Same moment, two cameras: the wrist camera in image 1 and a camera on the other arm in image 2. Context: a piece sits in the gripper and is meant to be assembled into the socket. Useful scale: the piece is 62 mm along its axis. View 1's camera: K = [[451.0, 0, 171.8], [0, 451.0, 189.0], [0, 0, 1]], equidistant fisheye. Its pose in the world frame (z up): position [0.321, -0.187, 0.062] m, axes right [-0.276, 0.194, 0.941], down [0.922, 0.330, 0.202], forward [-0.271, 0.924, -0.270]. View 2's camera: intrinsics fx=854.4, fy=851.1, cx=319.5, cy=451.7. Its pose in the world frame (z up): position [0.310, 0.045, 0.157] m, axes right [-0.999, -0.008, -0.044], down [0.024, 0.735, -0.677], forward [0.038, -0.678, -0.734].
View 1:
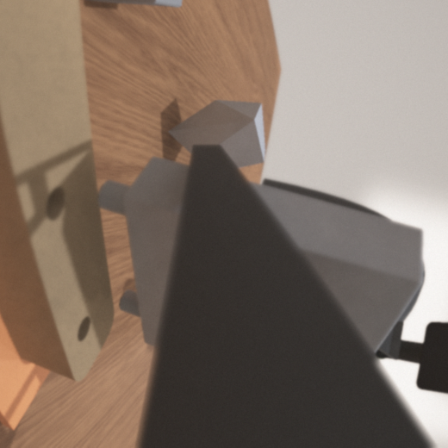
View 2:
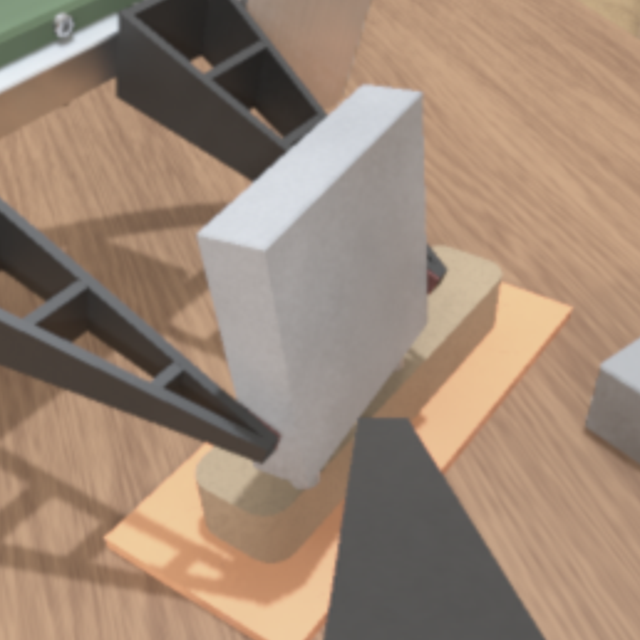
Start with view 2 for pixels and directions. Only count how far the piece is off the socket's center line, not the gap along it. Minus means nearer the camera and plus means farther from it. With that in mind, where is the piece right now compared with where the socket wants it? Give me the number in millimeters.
-12.3 mm
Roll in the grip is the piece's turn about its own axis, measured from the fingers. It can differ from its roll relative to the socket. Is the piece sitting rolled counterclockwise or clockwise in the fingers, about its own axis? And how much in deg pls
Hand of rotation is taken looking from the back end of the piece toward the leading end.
counterclockwise, 6°
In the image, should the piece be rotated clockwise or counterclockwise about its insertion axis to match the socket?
clockwise
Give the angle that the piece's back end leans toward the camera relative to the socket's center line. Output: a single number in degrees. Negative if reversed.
-1
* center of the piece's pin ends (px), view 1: x=114, y=253
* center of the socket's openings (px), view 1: x=71, y=275
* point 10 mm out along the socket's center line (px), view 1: x=113, y=288
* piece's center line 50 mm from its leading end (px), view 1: x=322, y=320
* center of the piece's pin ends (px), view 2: x=350, y=419
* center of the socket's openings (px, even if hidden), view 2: x=314, y=394
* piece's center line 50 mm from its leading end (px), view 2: x=326, y=219
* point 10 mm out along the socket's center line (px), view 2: x=312, y=362
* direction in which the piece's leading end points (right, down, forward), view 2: [0.11, 0.69, 0.71]
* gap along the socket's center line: 3.4 mm
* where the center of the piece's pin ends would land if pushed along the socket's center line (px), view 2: x=350, y=430
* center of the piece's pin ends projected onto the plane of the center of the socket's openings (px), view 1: x=101, y=250
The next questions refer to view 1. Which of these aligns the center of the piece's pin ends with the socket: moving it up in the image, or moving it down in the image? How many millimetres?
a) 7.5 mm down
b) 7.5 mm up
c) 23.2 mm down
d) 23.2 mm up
a
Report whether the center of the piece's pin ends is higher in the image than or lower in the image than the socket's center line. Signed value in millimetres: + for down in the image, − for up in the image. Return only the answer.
-7.5
